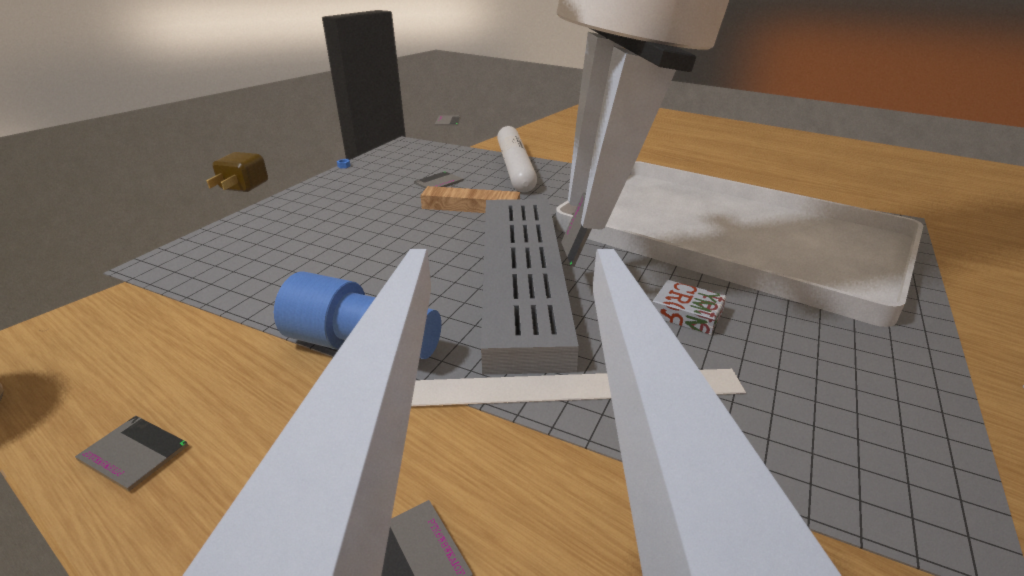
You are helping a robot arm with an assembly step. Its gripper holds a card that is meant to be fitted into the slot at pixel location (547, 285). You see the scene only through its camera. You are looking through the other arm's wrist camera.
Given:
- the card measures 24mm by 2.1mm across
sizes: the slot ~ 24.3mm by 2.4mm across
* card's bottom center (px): [567, 254]
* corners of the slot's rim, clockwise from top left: [543, 273], [547, 273], [551, 297], [546, 298]
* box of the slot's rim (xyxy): [543, 273, 551, 298]
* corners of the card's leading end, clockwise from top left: [561, 242], [564, 243], [574, 267], [570, 266]
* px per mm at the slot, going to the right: 1.9
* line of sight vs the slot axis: 58.2°
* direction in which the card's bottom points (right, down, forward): [-0.32, 0.79, 0.53]
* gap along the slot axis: 6.2 mm
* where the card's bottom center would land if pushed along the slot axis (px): [566, 264]
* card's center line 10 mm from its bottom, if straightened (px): [568, 237]
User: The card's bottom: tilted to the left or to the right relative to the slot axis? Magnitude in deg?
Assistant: 18.9° left
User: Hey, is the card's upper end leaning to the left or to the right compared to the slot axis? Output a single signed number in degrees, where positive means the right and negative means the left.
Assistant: 18.9
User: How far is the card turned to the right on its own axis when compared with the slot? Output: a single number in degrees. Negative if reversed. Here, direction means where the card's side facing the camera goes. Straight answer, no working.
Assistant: 7.1
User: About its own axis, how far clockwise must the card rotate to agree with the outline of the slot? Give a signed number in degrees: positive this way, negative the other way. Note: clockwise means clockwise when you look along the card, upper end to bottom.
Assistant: 7.1
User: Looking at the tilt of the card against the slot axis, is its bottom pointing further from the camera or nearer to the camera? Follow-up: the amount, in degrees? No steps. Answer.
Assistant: 0.0°
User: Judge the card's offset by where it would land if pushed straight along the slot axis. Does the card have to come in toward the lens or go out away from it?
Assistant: in
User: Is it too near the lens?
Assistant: No
